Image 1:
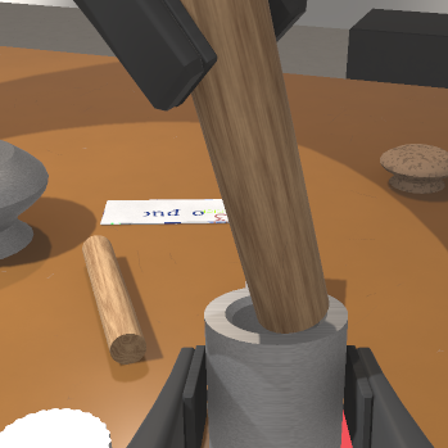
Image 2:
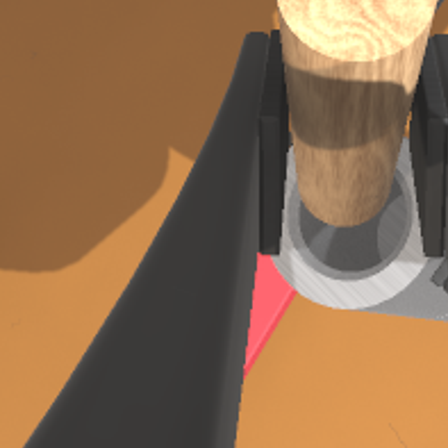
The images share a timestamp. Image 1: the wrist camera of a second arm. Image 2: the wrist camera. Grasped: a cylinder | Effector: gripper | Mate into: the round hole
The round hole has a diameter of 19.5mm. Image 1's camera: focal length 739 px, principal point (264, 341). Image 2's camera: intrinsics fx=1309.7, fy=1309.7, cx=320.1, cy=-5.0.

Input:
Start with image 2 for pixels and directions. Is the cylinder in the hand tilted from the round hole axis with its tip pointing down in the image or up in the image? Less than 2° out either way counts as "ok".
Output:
down
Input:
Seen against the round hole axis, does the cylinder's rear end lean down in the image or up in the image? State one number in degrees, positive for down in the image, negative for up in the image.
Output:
-10
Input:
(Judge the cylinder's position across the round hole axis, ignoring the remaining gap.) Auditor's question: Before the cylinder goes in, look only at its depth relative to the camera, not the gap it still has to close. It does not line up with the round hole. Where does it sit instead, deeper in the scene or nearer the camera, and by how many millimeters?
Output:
Deeper in the scene, 1.8 mm
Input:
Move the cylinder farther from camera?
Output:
No
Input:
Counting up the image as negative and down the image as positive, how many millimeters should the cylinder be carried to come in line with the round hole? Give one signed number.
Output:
+5.0 mm
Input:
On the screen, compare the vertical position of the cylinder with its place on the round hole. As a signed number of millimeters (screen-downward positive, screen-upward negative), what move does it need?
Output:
+5.0 mm
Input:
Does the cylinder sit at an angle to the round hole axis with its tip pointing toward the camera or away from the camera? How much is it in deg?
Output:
away, 17°
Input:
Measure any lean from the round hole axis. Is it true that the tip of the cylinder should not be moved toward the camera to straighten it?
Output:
No
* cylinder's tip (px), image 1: (292, 308)
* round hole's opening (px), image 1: (276, 312)
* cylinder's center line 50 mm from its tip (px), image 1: (237, 87)
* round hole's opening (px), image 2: (349, 212)
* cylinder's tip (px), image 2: (344, 179)
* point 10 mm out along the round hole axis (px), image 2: (329, 206)
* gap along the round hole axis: 2.8 mm
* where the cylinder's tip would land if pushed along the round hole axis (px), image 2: (349, 181)
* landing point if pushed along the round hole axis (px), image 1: (292, 320)
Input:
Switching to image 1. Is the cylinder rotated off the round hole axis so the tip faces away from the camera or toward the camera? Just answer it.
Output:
away
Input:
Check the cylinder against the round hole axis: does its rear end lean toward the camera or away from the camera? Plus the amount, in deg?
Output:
toward, 16°
